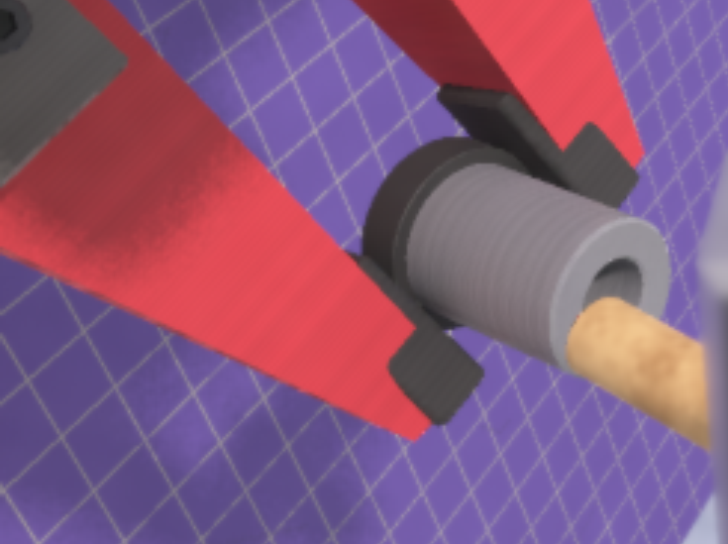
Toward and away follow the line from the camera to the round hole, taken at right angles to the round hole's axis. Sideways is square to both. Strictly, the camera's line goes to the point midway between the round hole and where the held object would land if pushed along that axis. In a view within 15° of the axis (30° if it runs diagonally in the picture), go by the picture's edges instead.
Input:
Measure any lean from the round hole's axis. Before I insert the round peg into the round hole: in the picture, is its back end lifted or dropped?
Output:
Dropped
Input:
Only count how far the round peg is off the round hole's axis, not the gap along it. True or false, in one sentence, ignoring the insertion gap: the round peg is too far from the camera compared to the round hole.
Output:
False, it is not too far from the camera.
